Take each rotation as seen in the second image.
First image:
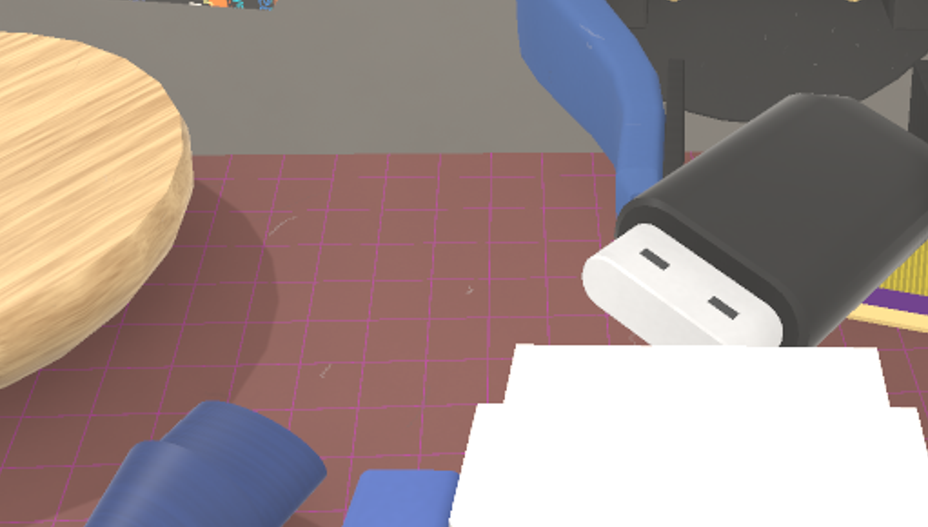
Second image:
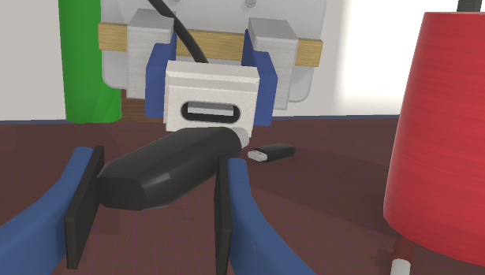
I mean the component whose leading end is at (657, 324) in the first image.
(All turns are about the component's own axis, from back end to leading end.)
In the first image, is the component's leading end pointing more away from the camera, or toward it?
toward
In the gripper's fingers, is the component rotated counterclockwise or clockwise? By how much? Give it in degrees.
18 degrees counterclockwise
